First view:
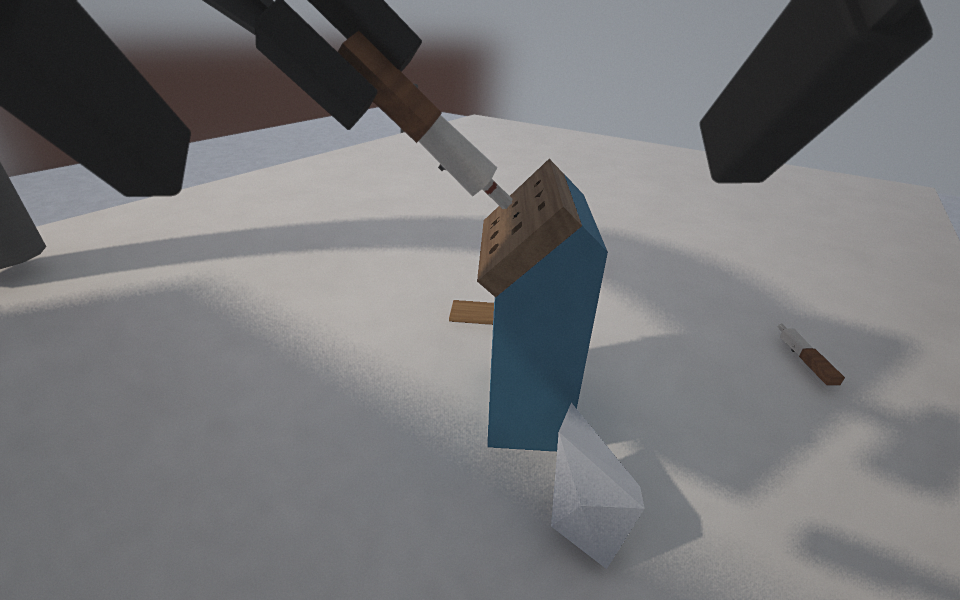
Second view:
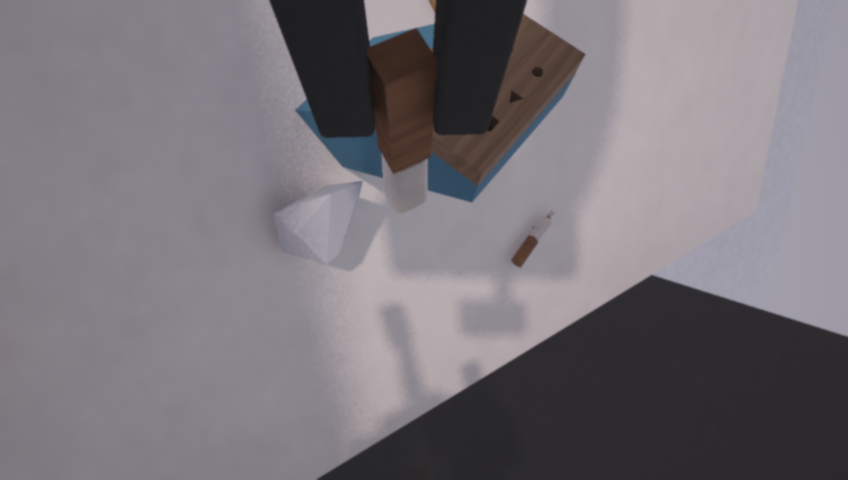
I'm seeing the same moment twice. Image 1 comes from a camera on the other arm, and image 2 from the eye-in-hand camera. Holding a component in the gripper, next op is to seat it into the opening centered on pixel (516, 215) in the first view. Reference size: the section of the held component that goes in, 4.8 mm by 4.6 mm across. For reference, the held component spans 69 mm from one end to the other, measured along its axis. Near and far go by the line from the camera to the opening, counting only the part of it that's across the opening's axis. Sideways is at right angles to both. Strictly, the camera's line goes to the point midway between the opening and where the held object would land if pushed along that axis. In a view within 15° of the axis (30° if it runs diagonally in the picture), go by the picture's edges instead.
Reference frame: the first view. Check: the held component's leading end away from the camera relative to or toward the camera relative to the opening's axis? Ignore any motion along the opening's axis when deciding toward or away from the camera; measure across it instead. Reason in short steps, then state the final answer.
The first view: tip at (508, 204), opening at (516, 215)
The second view: tip at (406, 207), opening at (484, 76)
Let g be the gap along the axis, d the offset away from the first view's camera, and s the offset downward in the first view
s ≈ -0.8 mm
In the first view it looks 4.4 mm out along the axis: 0.96 g + 0.28 d = 4.4
In the second view it looks -42.8 mm out along the axis: 0.63 g + 0.76 d + 0.15 s = -42.8
Solving: g = 27.6 mm, d = -79.1 mm
Final answer: toward
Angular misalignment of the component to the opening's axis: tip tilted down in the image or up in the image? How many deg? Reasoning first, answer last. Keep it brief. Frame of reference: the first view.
Tip at (508, 204)
50 mm back along its center line: (395, 95)
If it were straight, that would be at (395, 95)
The difference has a component of 0.0 px up in the image
At about 3.33 px/mm, that's 0.0 / 3.33 = 0.0 mm
Its rear end leans asin(0.0 / 50) = 0° that way
Final answer: 0°
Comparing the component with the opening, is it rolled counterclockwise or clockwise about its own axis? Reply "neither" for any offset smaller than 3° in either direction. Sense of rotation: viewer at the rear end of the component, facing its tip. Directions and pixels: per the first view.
clockwise
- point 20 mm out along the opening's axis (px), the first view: (489, 188)
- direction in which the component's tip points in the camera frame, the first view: [0.72, 0.61, 0.33]
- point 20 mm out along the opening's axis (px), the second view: (492, 42)
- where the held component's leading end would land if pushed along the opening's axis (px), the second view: (407, 235)
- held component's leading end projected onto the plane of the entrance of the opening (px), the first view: (561, 256)
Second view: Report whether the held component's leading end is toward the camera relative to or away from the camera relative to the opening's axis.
toward
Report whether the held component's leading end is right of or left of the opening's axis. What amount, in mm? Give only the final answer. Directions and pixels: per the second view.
20.5 mm left
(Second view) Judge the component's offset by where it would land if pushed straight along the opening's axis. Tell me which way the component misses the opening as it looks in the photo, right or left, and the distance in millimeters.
Left, 20.5 millimeters
